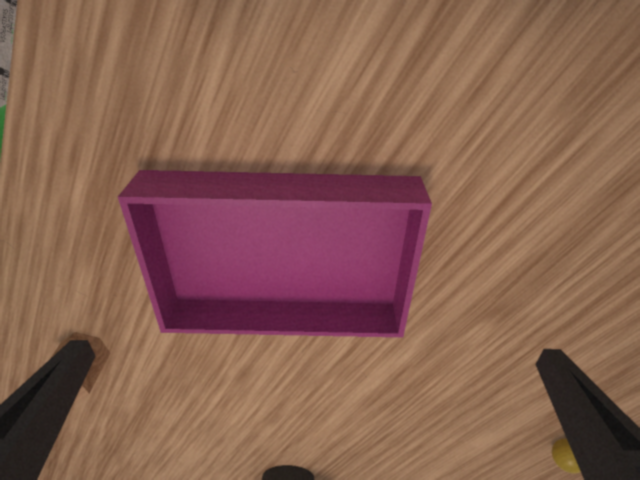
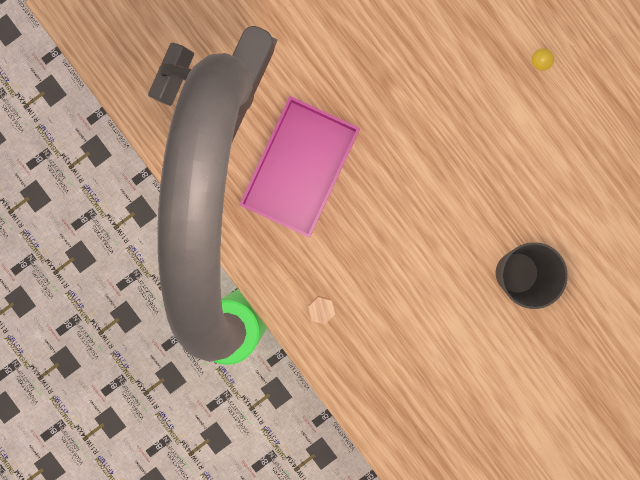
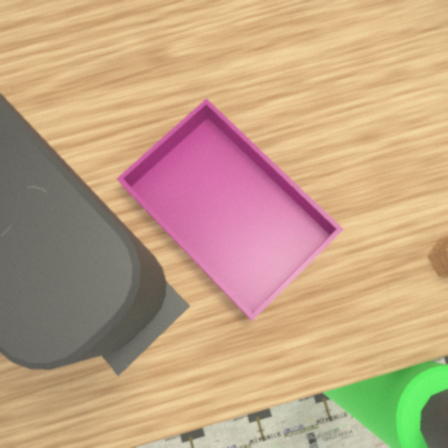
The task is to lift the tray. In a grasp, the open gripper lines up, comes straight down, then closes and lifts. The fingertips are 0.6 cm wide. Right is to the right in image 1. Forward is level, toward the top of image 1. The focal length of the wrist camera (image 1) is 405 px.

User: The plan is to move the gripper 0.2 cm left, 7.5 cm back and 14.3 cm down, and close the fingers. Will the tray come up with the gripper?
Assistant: No

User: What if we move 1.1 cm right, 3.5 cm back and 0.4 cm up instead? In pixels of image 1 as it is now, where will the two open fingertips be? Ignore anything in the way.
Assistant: (166, 443) and (545, 449)

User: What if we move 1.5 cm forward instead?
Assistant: (68, 302) and (561, 311)

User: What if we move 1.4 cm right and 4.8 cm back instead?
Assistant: (188, 449) and (533, 455)

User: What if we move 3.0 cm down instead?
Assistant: (139, 265) and (495, 272)

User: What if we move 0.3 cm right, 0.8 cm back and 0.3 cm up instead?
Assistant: (111, 380) and (546, 388)

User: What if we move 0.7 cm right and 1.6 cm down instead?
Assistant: (143, 300) and (538, 308)
